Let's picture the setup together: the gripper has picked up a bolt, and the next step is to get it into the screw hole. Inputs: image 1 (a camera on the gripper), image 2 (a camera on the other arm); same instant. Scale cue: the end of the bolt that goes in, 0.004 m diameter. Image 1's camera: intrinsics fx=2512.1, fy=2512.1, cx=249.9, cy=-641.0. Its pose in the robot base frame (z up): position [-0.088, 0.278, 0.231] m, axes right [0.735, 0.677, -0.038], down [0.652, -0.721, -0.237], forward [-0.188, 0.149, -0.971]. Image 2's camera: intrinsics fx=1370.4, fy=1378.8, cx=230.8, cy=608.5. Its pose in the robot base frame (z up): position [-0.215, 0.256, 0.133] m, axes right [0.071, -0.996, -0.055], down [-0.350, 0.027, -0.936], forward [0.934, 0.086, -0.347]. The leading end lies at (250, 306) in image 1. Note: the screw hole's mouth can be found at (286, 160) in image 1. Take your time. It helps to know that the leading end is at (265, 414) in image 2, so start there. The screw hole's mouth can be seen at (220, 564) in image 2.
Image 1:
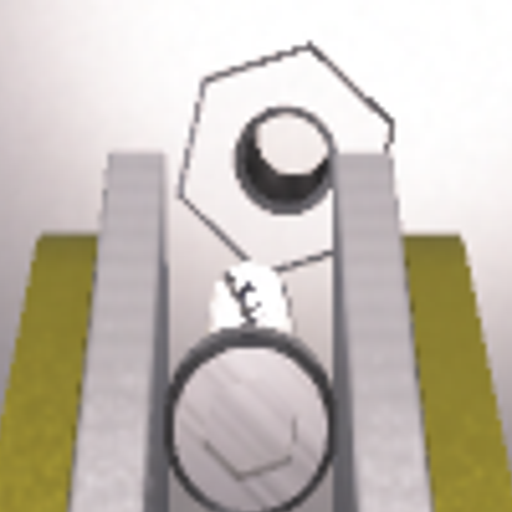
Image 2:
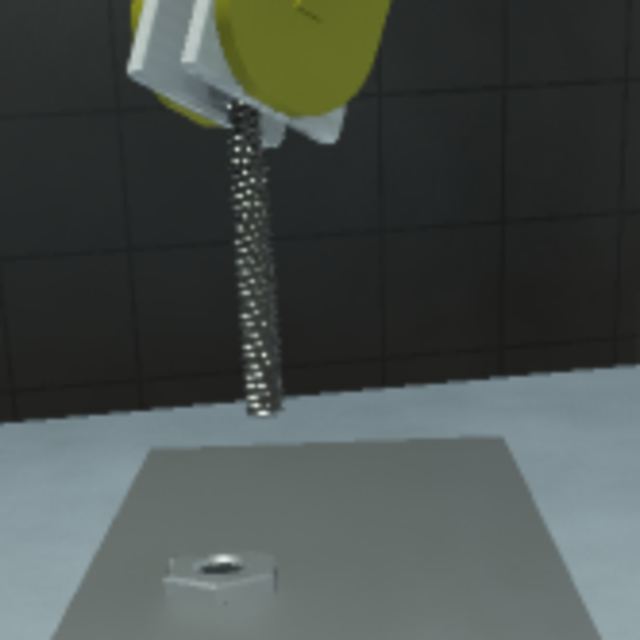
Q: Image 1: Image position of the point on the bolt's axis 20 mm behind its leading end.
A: (250, 371)
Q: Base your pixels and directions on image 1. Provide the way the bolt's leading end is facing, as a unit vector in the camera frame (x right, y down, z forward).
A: [0.00, 0.23, 0.97]
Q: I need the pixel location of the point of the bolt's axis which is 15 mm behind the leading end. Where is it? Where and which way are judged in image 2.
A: (254, 258)
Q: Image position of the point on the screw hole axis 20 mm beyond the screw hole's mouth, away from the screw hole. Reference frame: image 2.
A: (208, 366)
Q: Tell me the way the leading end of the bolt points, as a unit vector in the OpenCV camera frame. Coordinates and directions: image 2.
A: [0.08, 0.95, 0.32]
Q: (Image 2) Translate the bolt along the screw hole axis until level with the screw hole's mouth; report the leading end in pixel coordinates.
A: (272, 554)
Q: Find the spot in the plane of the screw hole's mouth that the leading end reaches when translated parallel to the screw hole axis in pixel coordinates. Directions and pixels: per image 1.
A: (260, 271)
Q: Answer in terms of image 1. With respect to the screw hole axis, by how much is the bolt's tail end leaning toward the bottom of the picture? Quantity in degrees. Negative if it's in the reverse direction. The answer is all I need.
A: 0
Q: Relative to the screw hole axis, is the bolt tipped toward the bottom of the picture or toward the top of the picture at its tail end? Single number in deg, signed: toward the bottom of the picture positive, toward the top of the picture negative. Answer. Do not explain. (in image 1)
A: 0
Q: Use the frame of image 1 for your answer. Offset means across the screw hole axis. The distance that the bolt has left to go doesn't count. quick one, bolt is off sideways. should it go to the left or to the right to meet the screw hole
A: to the right
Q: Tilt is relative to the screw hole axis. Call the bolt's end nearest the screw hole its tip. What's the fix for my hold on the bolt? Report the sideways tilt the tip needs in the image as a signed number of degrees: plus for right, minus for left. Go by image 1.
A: 2°
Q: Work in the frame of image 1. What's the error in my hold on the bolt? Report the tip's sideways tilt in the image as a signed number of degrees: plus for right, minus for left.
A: -2°
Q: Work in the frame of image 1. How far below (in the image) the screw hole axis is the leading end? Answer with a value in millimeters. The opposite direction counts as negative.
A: 6
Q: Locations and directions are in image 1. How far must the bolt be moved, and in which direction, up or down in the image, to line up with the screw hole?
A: 6 mm up
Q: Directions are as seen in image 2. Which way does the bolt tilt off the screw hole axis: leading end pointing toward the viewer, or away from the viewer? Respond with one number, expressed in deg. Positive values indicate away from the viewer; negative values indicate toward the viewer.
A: -2
